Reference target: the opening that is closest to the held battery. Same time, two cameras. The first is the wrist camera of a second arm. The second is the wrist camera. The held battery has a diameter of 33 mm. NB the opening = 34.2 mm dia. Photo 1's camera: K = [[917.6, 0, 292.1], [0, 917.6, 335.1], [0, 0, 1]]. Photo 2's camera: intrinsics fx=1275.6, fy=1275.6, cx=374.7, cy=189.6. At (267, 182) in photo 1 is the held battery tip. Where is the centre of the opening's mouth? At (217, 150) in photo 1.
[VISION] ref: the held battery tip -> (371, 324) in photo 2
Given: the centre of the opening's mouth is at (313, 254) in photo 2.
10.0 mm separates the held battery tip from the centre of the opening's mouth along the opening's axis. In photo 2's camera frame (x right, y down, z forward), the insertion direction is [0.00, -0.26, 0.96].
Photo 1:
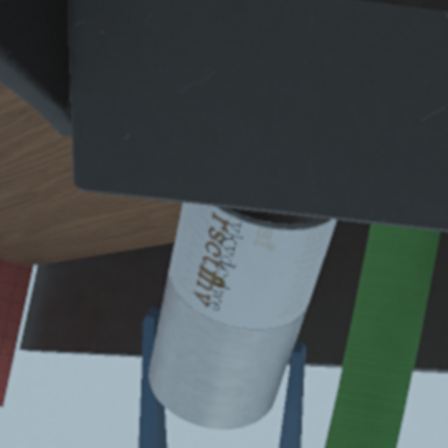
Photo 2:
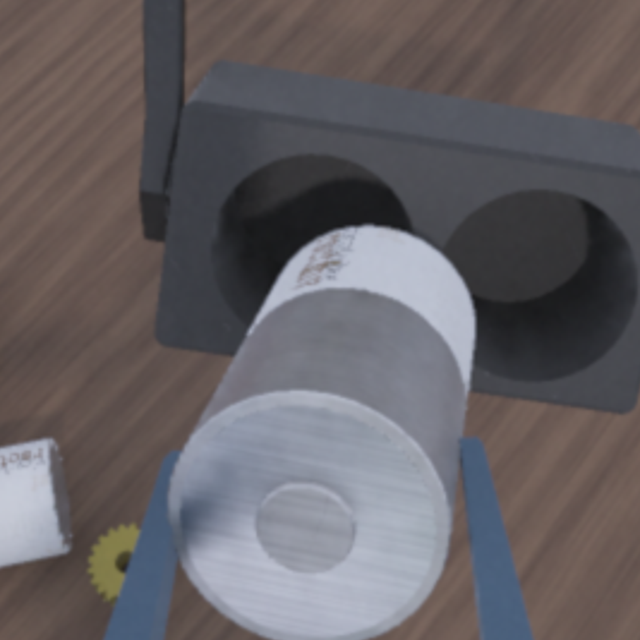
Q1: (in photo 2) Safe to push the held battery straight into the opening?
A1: No. Swing the held battery's tail end 7 degrees to the right, pivoting on its tip. Move the held battery 10.1 mm to the left and 7.9 mm toward the viewer. Then slide it straight in.
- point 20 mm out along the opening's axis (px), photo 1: (210, 234)
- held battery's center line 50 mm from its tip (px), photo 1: (221, 351)
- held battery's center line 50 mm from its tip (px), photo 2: (321, 477)
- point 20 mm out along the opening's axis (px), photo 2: (307, 295)
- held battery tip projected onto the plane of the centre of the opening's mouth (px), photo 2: (371, 302)
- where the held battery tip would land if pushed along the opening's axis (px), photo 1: (272, 140)
